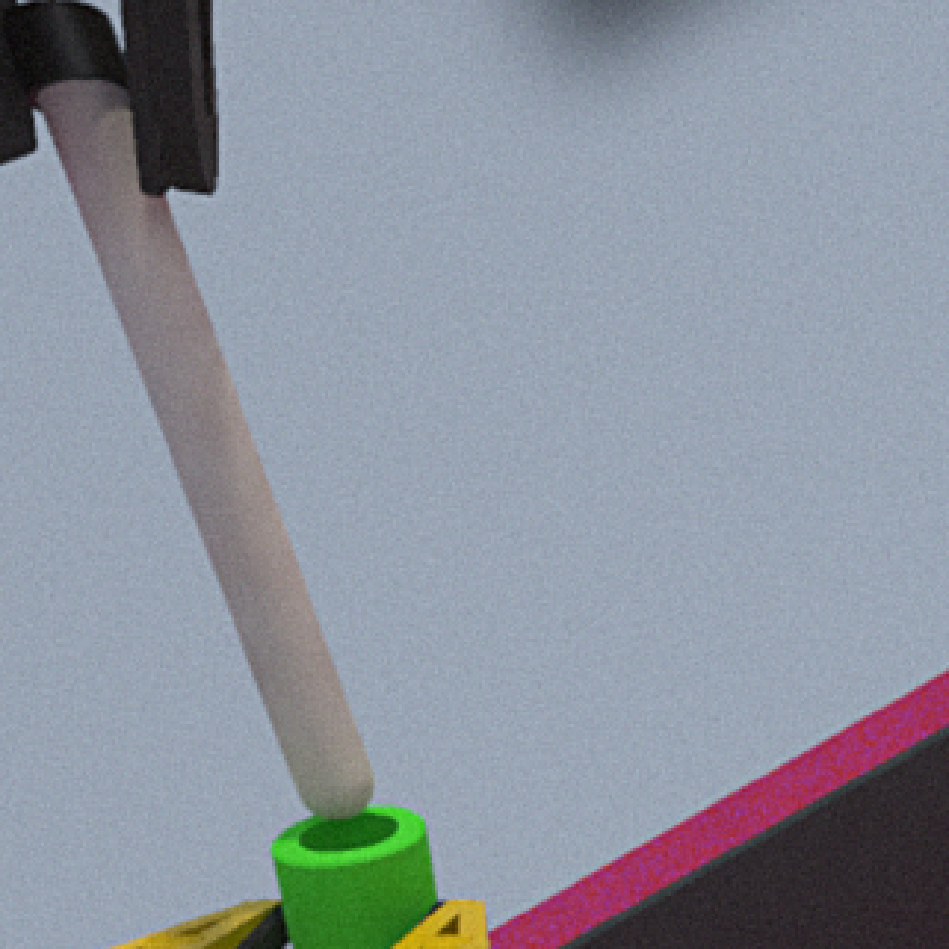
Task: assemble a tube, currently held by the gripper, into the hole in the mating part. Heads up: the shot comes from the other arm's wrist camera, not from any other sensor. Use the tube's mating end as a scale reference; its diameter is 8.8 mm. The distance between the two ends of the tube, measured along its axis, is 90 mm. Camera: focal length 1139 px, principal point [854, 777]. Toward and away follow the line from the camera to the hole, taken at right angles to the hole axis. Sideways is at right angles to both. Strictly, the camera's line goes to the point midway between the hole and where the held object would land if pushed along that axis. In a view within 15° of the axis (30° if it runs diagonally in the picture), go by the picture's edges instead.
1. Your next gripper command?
Swing the tube's rear end 9° right and 16° to the near side, pivoting on its tip. Move the tube 3.5 mm to the near side. Then slide it straight in.
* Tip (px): [348, 816]
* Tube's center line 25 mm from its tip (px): [275, 618]
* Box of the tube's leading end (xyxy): [331, 811, 365, 822]
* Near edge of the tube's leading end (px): [347, 818]
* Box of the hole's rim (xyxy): [298, 813, 399, 853]
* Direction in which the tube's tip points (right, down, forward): [0.26, 0.95, 0.19]
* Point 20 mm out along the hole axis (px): [319, 672]
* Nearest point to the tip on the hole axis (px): [348, 827]
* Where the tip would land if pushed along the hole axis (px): [349, 821]
